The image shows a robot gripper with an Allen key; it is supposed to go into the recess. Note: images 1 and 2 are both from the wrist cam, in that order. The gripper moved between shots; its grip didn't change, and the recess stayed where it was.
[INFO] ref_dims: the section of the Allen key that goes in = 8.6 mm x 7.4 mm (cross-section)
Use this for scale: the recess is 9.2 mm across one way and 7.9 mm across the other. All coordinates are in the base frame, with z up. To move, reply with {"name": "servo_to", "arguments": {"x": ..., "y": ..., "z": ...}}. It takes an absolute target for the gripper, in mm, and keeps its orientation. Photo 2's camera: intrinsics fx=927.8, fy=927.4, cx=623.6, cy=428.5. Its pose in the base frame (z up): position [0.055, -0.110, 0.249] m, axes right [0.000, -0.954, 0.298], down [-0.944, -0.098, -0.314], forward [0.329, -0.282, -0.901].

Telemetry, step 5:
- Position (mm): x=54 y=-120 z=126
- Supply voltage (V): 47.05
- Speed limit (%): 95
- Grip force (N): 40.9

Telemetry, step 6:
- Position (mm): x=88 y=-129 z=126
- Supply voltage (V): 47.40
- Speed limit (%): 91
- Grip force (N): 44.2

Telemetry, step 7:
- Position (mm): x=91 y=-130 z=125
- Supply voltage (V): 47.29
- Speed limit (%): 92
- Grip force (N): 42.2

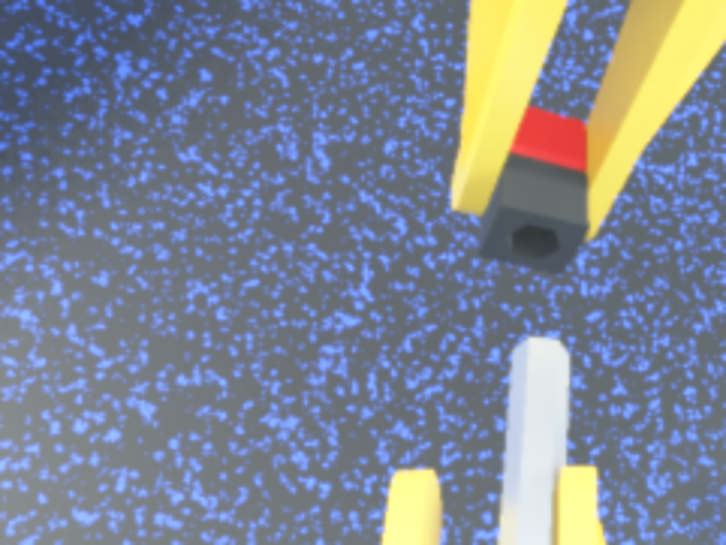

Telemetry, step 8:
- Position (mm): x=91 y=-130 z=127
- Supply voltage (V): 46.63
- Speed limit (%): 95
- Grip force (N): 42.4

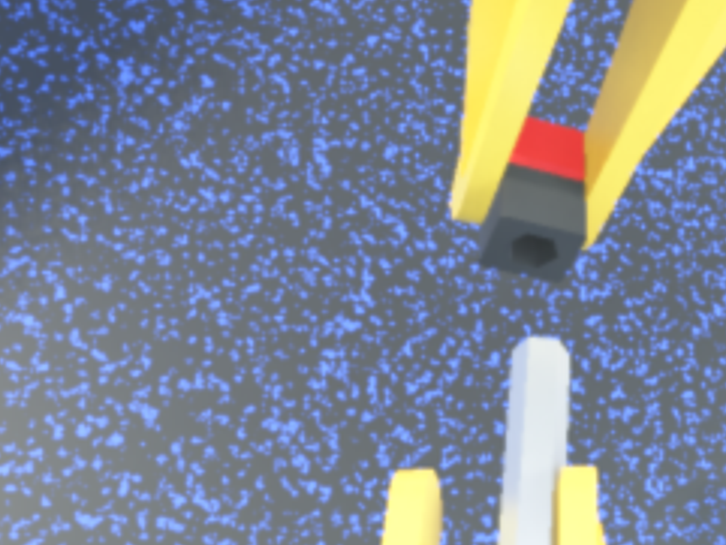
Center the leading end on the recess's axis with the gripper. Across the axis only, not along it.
{"name": "servo_to", "arguments": {"x": 91, "y": -129, "z": 124}}
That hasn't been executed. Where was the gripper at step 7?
x=91 y=-130 z=125
